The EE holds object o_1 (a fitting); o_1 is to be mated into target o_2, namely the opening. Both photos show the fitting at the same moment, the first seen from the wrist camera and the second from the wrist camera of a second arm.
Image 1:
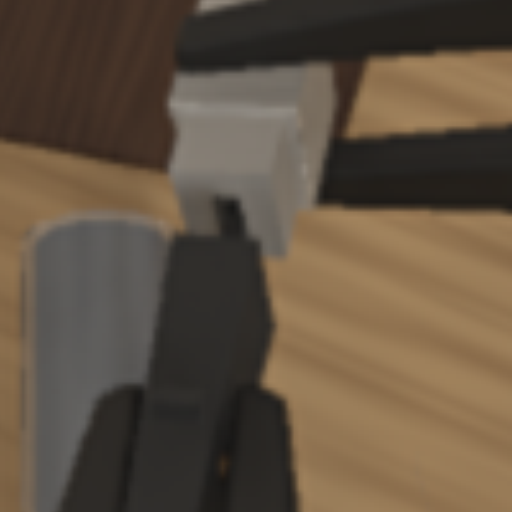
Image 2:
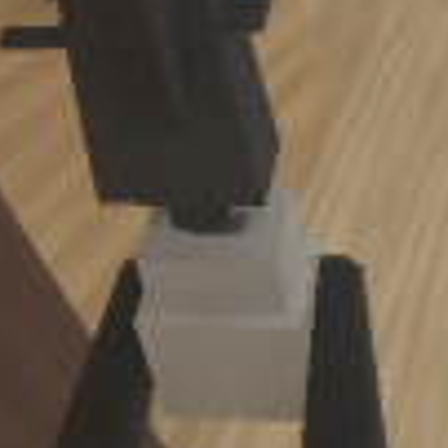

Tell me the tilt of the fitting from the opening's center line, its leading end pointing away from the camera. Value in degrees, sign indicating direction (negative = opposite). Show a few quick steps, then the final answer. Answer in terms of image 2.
If it were straight, the fitting would be seen about 46° from end-on
It's seen about 47° from end-on
Its back end leans 47 - 46 = 1° further from the camera, so its leading end points nearer to the camera
Answer: -1
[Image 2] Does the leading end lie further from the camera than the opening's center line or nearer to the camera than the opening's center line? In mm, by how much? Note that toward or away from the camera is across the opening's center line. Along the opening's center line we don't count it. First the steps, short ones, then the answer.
Image 2: leading end at [202, 222], opening at [214, 223]
Image 1: leading end at [237, 229], opening at [229, 215]
Let g be the gap along the axis, d the offset away from image 2's camera, and s the offset to the right in image 2
s ≈ -1.1 mm
In image 2 it looks 0.3 mm out along the axis: 0.72 g + 0.69 d = 0.3
In image 1 it looks 1.2 mm across the axis (right is positive): -0.81 d - 0.58 s = 1.2
Solving: g = 1.1 mm, d = -0.7 mm
Answer: 0.7 mm nearer
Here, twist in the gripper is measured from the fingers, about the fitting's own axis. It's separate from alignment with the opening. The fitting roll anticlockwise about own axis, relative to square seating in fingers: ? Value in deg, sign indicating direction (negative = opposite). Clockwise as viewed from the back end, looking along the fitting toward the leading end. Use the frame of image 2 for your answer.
-2
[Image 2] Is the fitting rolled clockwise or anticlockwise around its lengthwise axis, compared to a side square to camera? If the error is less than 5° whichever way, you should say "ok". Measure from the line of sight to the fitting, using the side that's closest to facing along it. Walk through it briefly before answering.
Across its leading end, its midline runs from [175, 222] to [231, 222]
Square to the camera, that would run from [174, 229] to [230, 214]
So it's rolled about 22° clockwise
Answer: Clockwise
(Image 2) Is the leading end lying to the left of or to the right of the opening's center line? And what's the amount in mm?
1.1 mm left
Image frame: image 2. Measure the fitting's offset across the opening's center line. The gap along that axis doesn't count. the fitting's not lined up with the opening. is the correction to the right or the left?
to the right
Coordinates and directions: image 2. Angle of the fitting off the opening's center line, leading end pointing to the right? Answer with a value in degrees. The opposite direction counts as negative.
+1
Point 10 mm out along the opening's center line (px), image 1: [210, 295]
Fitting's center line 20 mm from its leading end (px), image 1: [200, 399]
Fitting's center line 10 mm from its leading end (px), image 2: [183, 145]
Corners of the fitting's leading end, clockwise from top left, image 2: [177, 214], [233, 214], [228, 230], [172, 229]
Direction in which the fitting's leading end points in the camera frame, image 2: [0.00, 0.68, 0.73]
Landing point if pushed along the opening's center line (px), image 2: [204, 230]
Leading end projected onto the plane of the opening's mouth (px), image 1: [239, 220]
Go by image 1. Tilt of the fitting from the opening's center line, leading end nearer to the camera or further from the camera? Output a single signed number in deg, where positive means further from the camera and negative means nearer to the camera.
-1
